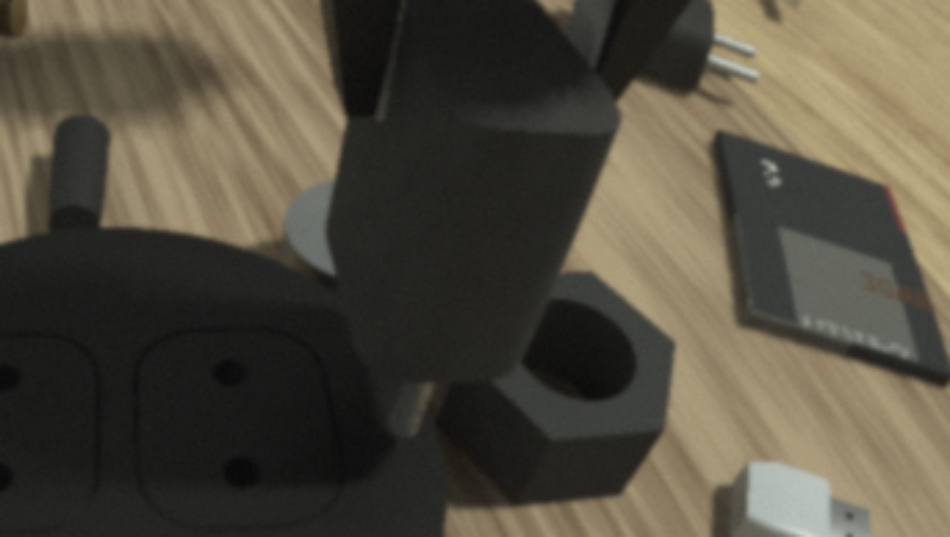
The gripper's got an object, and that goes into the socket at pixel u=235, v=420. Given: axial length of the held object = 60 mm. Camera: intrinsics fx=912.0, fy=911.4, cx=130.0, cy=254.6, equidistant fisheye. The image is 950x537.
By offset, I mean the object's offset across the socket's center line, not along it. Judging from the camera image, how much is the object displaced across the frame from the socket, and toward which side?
21.8 mm toward the right

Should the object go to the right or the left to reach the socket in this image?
The left

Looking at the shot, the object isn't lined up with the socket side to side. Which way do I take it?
Left

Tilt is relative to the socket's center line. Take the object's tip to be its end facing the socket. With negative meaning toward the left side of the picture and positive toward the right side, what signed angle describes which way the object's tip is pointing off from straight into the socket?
-2°

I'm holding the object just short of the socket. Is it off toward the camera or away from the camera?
It's off away from the camera.

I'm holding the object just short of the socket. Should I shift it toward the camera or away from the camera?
I should shift it toward the camera.
